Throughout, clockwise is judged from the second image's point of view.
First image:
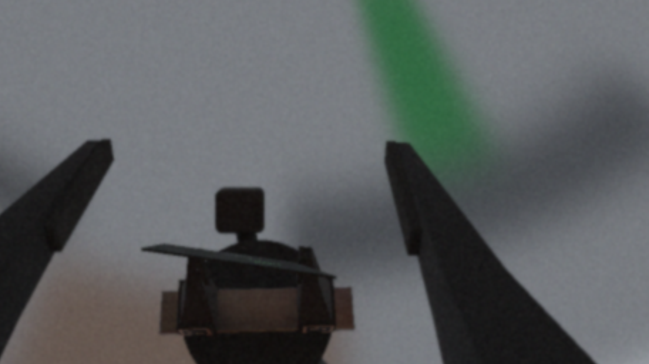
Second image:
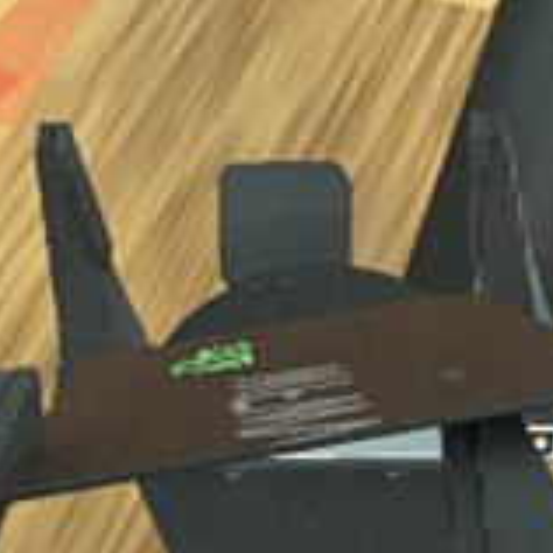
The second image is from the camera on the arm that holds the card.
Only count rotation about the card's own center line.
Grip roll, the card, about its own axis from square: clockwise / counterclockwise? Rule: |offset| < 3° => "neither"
counterclockwise
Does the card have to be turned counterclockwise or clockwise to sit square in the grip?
clockwise
